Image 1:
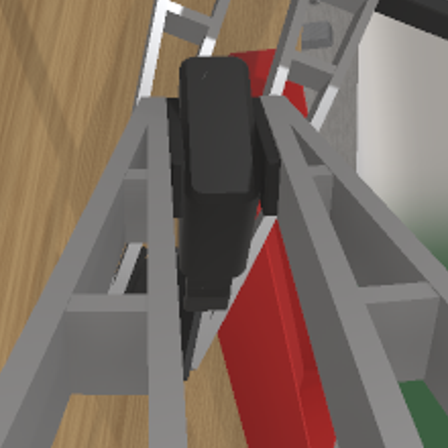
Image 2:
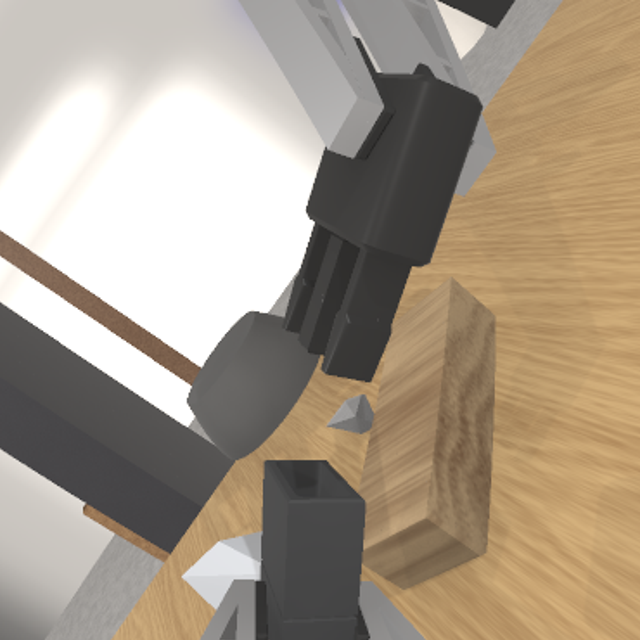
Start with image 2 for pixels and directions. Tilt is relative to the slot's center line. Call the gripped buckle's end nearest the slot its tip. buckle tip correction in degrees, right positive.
15

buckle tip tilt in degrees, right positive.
-15

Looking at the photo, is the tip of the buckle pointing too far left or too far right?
It's pointing too far left.

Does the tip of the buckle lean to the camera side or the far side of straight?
It leans to the far side, by 11°.

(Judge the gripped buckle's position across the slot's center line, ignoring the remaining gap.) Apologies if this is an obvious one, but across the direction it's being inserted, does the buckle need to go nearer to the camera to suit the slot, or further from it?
further

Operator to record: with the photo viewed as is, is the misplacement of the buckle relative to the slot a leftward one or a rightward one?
Rightward

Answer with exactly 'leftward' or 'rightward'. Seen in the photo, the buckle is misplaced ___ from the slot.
rightward
